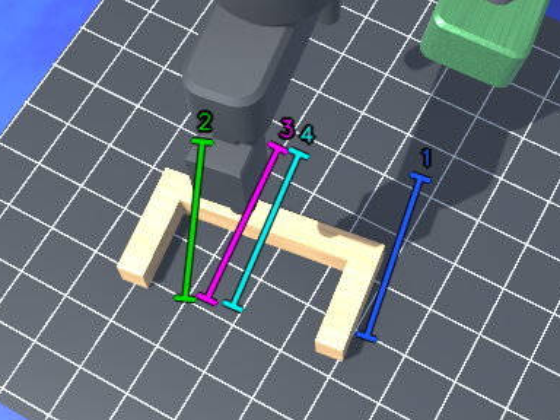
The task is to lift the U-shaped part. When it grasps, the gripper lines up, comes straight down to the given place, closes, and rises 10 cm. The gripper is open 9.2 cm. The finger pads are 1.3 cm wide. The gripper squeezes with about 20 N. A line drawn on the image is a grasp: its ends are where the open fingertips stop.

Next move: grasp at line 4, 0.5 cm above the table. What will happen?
It's held firmly, and lifts cleanly.
